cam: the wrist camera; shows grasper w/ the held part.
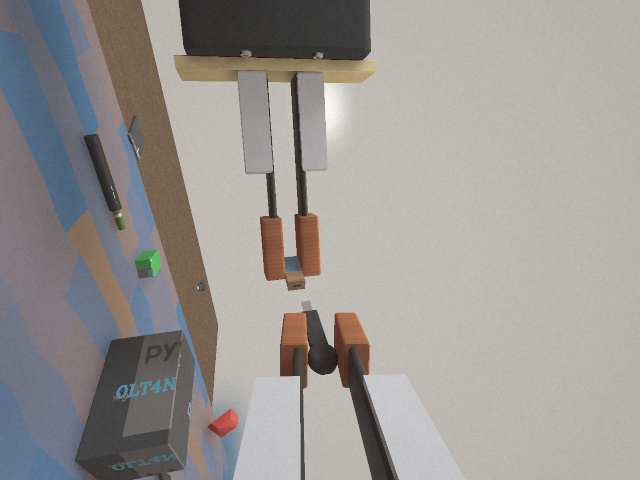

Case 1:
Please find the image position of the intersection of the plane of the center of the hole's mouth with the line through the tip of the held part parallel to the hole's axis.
(302, 291)

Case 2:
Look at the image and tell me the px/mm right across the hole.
1.9

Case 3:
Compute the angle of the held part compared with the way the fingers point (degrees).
24.7 degrees

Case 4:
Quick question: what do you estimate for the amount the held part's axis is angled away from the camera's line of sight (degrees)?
42.5 degrees

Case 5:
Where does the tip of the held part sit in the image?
(305, 301)

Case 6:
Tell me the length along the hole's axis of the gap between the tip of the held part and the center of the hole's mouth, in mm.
8.2 mm

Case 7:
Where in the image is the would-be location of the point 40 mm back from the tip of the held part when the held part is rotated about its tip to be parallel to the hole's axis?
(324, 363)

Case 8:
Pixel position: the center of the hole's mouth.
(296, 285)

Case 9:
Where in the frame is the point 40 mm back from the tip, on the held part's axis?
(324, 363)

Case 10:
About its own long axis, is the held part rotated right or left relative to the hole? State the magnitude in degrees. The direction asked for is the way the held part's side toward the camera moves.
Unclear from this view: probably between 8.0 degrees left and 28.0 degrees right. I'd look again from closer, or from another side.

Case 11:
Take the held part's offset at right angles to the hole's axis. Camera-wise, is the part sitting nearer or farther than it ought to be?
farther

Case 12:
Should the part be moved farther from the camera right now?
No

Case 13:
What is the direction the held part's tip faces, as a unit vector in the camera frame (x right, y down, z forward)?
[-0.23, -0.51, 0.83]

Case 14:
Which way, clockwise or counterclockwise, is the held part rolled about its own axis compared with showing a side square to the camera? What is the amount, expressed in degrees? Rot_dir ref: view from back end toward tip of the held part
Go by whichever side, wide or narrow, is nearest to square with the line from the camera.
Can't tell exactly from this view: probably between 20.0 degrees clockwise and 15.0 degrees counterclockwise. I'd look again from closer, or from another side.

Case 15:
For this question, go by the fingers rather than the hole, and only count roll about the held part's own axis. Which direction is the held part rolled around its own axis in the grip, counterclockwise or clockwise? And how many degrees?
Unclear from this view: probably between 28.0 degrees clockwise and 8.0 degrees counterclockwise. A closer look or another angle would help.
